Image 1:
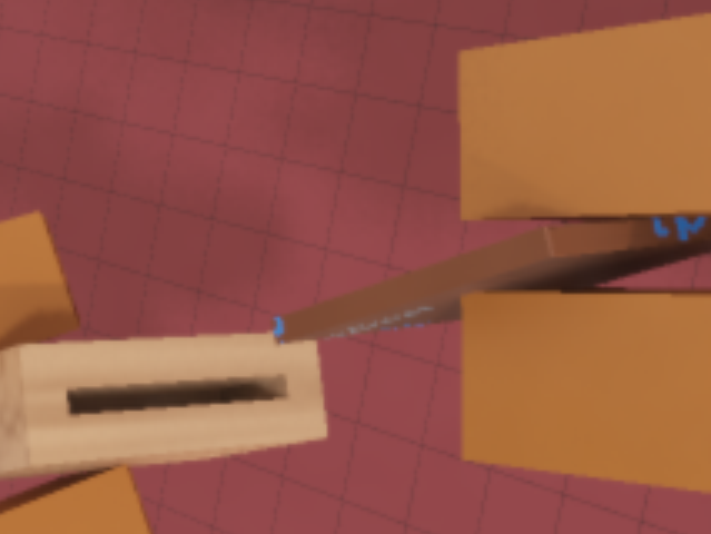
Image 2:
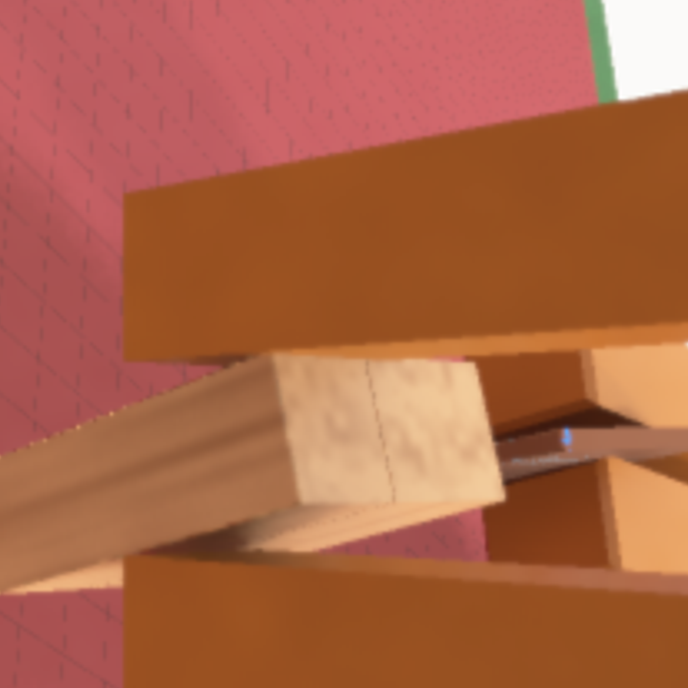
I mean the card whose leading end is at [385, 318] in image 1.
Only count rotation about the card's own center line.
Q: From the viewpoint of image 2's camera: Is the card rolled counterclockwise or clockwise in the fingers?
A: clockwise

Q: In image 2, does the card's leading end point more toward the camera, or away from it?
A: toward
